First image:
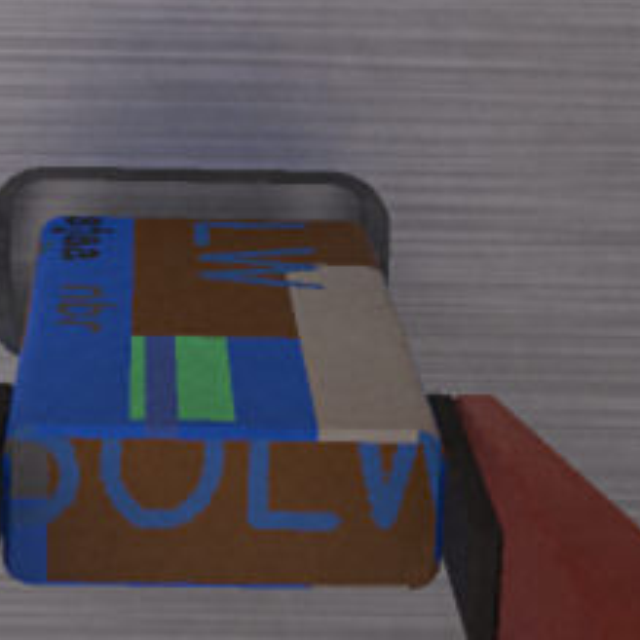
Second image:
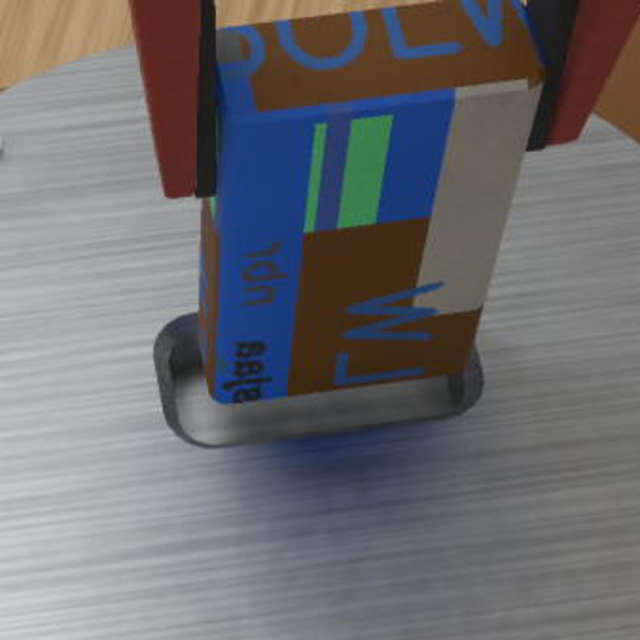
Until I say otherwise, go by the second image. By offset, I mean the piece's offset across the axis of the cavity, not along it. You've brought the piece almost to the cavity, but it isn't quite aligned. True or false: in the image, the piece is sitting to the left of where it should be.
False
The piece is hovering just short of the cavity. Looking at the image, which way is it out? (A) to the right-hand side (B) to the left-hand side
A
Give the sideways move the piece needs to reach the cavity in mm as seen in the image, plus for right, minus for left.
-1.5 mm
